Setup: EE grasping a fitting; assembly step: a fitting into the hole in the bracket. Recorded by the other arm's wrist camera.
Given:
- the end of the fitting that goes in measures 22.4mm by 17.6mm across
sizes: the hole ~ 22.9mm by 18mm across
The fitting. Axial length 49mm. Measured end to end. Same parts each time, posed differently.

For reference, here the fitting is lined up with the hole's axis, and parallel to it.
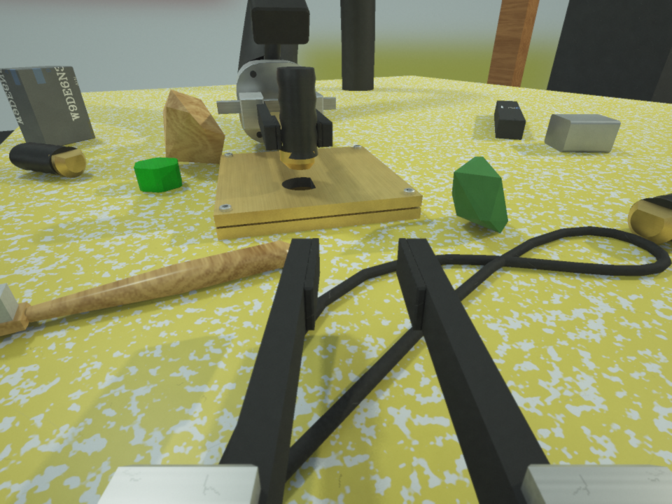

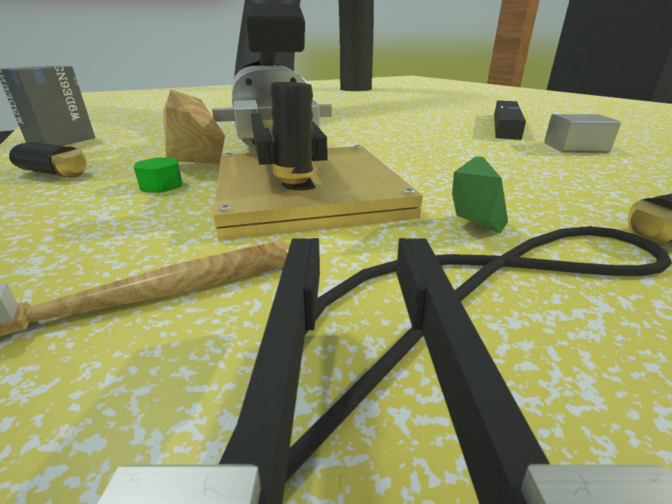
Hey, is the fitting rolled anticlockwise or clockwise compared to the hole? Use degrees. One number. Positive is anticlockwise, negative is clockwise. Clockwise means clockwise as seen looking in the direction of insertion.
27
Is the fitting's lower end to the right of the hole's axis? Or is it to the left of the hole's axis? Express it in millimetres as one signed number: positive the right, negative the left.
-4.4
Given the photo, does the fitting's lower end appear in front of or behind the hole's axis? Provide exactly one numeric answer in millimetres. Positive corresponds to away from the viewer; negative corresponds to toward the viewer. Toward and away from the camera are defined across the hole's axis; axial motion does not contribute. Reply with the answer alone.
-2.2
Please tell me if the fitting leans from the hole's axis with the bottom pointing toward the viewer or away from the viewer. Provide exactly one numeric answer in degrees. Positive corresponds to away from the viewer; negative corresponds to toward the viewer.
0
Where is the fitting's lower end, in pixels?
[293, 179]
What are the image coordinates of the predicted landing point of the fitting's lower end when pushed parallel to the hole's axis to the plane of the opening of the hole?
[294, 185]

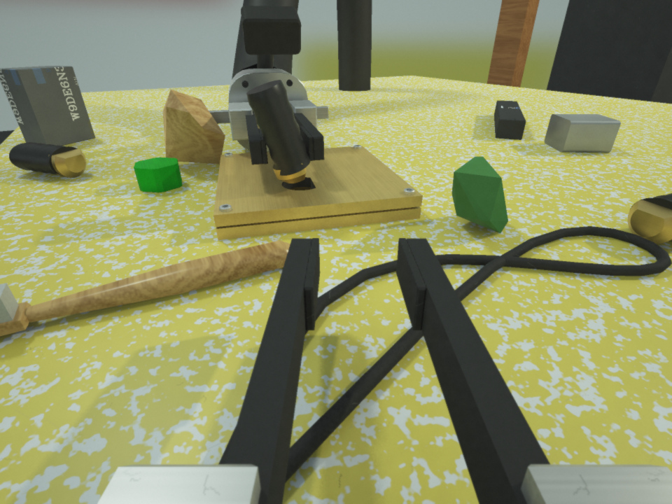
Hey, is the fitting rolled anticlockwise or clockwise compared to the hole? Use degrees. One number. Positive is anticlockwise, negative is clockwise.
-12
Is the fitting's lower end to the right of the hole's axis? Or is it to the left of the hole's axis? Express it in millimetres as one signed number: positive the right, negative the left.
-1.8
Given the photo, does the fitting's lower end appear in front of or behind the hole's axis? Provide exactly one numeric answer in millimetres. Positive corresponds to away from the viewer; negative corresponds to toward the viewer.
-1.4
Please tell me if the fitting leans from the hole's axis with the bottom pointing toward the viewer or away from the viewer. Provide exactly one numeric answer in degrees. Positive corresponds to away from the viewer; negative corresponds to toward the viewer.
3
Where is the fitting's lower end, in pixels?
[298, 177]
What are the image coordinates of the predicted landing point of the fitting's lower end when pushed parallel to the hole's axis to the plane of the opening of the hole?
[298, 184]

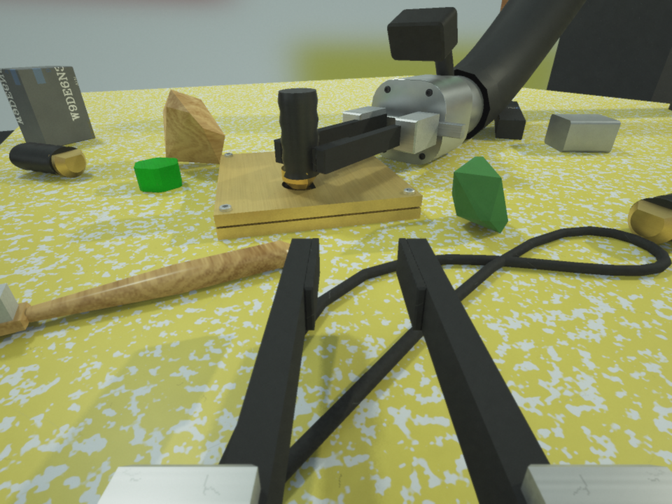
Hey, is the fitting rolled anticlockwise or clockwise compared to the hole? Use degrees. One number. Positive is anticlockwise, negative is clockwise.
-28
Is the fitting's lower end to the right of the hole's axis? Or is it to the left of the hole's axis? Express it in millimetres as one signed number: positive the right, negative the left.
0.4
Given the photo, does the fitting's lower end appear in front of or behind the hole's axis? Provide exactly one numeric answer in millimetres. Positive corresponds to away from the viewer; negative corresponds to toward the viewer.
-3.2
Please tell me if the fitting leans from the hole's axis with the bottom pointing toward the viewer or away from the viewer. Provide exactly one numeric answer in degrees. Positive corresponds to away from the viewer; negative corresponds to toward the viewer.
0
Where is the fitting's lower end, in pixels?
[302, 185]
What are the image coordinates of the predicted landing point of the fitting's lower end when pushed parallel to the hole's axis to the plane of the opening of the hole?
[302, 185]

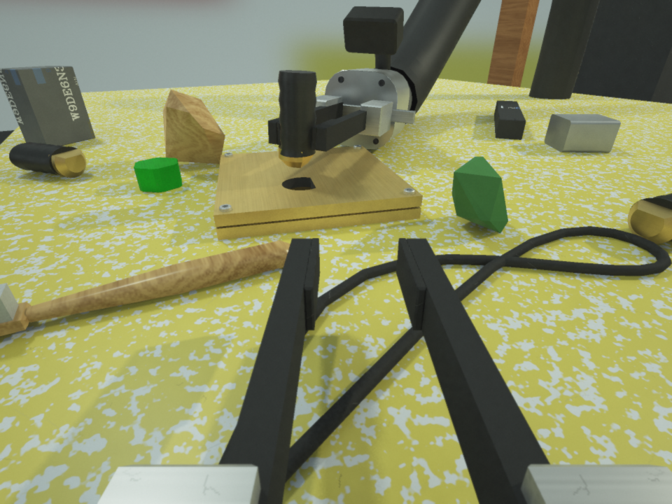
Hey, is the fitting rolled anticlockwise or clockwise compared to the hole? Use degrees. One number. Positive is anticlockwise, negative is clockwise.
-31
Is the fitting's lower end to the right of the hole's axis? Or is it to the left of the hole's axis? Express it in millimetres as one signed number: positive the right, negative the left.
-1.6
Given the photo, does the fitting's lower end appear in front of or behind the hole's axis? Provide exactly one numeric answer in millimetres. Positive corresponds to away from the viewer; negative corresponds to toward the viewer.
11.7
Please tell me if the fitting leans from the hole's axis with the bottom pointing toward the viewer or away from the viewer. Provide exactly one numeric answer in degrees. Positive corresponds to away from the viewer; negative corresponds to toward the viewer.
0
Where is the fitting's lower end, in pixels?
[297, 164]
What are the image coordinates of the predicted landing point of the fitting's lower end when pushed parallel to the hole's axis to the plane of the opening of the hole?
[298, 177]

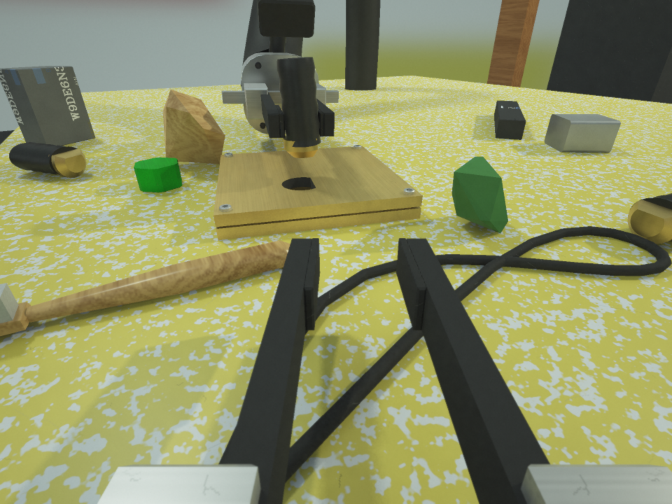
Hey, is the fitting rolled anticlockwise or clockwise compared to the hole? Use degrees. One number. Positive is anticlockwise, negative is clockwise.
-1
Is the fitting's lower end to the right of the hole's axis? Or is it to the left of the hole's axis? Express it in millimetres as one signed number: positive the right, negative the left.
2.6
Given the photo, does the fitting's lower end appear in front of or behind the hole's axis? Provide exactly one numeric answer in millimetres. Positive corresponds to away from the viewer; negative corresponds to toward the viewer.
9.2
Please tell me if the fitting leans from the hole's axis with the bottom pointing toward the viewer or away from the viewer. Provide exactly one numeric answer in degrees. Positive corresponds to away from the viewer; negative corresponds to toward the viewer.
-1
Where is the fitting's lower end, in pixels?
[304, 154]
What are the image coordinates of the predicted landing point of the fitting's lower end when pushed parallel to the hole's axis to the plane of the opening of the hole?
[306, 178]
